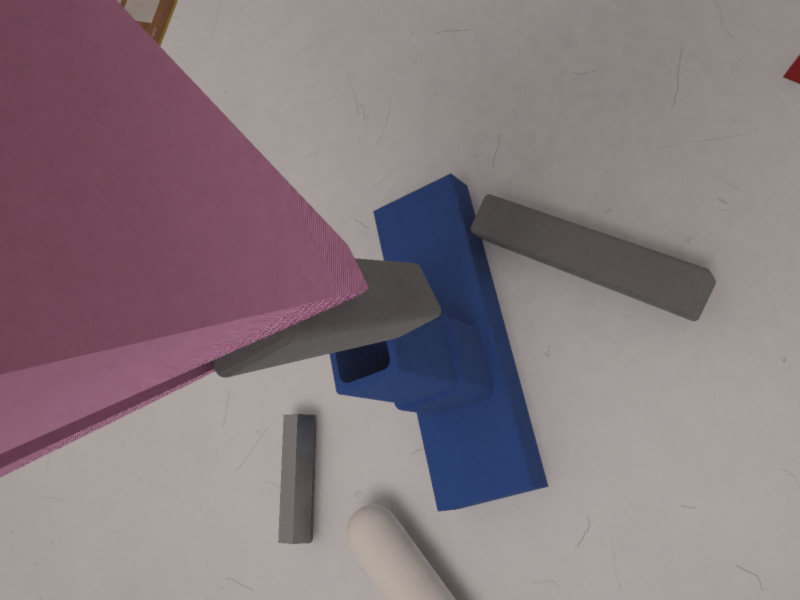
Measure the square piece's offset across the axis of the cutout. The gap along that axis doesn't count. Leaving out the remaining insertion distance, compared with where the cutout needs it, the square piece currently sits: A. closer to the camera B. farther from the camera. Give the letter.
A

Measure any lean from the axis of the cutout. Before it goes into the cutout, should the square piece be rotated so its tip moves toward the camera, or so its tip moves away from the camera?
It should be rotated so its tip moves toward the camera.

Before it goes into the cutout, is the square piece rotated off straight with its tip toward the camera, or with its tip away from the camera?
It's rotated with its tip away from the camera.

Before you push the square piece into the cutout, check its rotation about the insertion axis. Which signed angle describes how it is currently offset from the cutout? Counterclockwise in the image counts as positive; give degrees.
+8°

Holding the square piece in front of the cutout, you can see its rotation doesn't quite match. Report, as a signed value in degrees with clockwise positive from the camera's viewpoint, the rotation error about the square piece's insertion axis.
-8 degrees

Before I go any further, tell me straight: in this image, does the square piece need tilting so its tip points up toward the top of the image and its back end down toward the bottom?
No

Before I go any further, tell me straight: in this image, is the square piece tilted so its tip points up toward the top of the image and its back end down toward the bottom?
Yes

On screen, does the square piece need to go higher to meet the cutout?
No
